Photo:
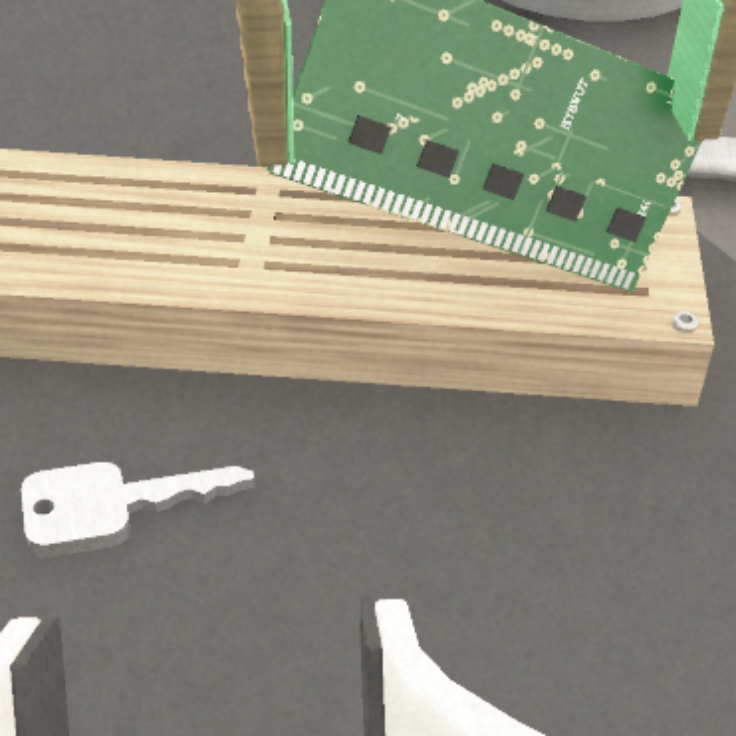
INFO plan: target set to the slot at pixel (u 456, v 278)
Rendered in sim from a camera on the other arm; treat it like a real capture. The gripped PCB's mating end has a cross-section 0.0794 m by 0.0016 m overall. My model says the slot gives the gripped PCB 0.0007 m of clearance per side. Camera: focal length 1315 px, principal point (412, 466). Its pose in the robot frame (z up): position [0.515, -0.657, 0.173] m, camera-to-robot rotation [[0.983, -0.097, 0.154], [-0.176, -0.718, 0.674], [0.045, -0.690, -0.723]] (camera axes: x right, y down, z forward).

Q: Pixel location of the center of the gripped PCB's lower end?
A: (459, 235)

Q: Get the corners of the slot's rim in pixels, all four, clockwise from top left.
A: (267, 261), (646, 287), (646, 296), (265, 269)

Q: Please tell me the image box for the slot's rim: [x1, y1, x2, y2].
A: [265, 261, 646, 296]

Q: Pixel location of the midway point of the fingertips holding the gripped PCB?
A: (487, 129)

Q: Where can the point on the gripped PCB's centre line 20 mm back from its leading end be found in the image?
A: (499, 137)

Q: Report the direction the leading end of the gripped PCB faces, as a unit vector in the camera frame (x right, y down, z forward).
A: [-0.36, 0.86, 0.35]

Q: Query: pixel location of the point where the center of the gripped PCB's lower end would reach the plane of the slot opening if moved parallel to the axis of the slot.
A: (453, 306)

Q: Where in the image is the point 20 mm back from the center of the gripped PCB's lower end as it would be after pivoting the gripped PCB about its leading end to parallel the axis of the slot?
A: (467, 146)

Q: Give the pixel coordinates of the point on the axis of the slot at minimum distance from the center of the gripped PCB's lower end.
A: (462, 207)

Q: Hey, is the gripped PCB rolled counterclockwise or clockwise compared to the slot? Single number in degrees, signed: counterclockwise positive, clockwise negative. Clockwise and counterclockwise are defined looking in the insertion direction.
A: +13

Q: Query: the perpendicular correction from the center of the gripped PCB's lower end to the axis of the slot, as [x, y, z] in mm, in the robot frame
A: [2.4, 8.9, 0.0]

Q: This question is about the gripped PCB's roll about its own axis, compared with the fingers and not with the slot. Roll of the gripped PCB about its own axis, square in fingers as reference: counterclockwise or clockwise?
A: counterclockwise

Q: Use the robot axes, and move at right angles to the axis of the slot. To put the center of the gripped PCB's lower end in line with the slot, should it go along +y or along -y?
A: +y

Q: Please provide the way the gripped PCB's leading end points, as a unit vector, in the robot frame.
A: [-0.39, -0.32, -0.87]

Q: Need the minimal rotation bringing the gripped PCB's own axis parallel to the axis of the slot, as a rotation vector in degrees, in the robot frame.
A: [19, -23, 0]

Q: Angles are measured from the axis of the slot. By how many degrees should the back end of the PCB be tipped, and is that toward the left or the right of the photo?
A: 17°, toward the left.

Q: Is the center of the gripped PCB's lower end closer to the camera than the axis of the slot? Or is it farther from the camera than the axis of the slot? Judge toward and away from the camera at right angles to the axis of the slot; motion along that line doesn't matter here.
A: closer

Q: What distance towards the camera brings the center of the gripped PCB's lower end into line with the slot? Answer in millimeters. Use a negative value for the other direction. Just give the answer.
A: -9

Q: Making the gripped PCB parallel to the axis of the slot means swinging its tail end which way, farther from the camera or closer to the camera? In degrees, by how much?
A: 25° closer

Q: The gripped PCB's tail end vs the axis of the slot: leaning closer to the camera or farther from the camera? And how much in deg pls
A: 25° farther
